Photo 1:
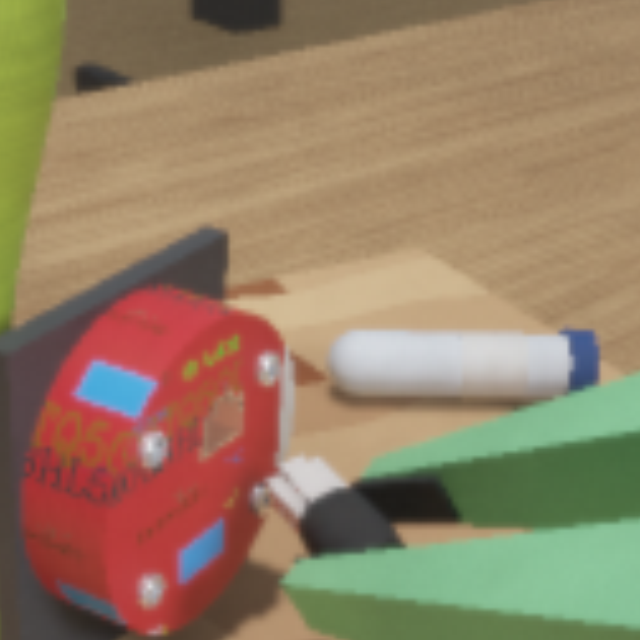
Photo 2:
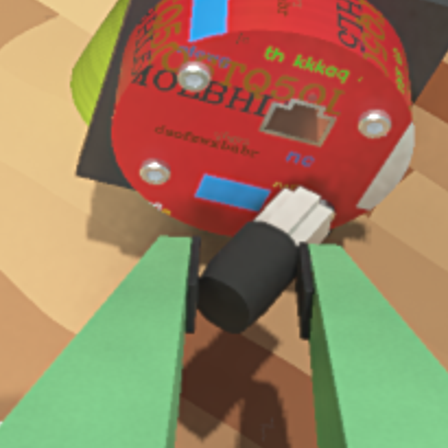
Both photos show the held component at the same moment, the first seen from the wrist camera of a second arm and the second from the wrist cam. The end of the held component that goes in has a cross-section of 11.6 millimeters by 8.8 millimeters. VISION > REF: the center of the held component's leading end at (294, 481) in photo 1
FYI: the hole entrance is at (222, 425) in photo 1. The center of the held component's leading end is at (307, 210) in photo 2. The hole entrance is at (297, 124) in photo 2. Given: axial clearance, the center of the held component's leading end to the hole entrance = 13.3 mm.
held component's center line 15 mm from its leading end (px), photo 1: (330, 519)
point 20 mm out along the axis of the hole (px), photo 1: (310, 456)
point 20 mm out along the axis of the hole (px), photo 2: (297, 196)
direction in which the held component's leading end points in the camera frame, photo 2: [0.56, -0.52, 0.65]
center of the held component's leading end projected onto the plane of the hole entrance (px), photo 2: (306, 164)
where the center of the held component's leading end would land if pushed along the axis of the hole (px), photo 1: (237, 460)

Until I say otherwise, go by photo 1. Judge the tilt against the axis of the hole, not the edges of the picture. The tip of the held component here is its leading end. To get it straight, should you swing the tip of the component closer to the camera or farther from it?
closer

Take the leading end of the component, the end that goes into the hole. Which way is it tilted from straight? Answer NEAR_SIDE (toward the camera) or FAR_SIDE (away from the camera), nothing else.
FAR_SIDE

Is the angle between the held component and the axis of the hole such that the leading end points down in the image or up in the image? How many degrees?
up, 17°

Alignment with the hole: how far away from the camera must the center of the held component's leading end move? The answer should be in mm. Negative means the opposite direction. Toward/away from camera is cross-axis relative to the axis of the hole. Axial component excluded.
-11

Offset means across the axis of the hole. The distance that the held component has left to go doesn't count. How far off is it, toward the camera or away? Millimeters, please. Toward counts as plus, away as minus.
-11 mm

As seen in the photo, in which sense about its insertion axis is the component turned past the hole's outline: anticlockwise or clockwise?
anticlockwise

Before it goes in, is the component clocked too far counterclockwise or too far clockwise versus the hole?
counterclockwise
